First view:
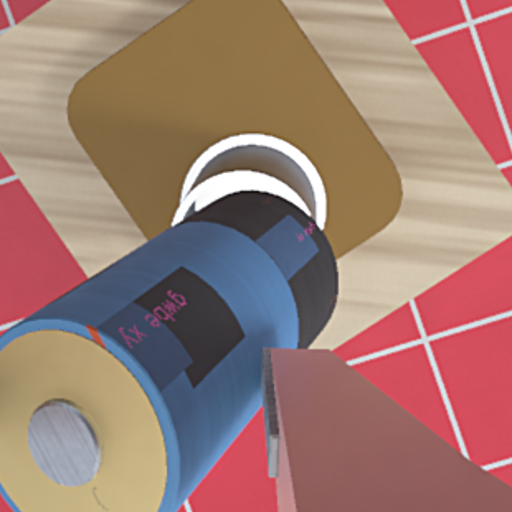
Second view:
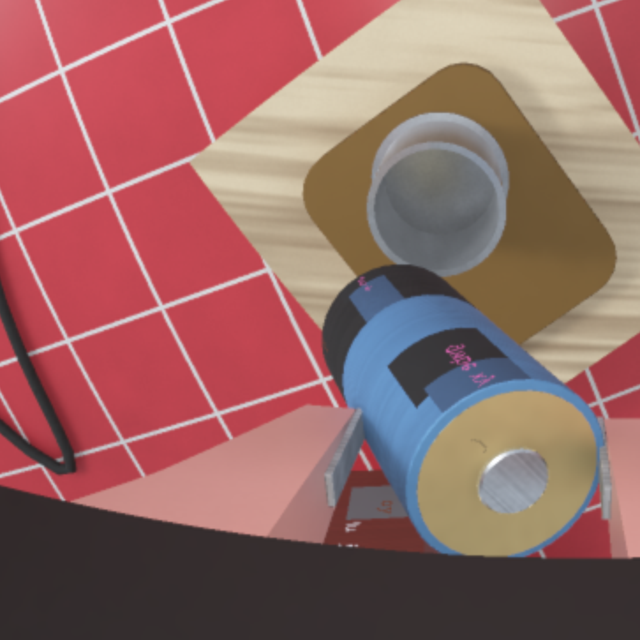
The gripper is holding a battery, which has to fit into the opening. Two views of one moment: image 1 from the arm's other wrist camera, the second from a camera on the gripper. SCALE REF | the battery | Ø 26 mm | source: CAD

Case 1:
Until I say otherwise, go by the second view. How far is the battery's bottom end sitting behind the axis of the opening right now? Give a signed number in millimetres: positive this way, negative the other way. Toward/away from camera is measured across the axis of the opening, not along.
11.3

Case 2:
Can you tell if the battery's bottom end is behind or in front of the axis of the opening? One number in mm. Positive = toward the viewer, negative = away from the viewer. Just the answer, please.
-11.3

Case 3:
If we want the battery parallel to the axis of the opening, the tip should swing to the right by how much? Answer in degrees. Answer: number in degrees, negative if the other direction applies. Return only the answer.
19.2

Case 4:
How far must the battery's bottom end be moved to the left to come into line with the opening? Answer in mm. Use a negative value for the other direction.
-4.3

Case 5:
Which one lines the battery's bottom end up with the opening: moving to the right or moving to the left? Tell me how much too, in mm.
4.3 mm right

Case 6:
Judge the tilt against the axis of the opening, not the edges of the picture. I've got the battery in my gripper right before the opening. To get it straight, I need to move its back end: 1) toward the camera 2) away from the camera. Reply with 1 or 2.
2

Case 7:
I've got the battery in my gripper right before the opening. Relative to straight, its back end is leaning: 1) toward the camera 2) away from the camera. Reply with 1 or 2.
1
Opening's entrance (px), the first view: [243, 244]
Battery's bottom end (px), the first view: [260, 269]
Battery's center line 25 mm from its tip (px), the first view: [183, 337]
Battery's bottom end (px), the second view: [395, 335]
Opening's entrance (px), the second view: [436, 210]
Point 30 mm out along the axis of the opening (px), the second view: [431, 255]
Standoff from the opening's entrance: 42.6 mm
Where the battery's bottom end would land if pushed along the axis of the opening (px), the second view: [409, 256]
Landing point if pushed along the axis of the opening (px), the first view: [274, 196]

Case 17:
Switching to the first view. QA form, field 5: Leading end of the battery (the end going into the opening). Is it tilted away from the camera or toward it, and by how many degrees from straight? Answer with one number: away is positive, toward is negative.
-6.2°
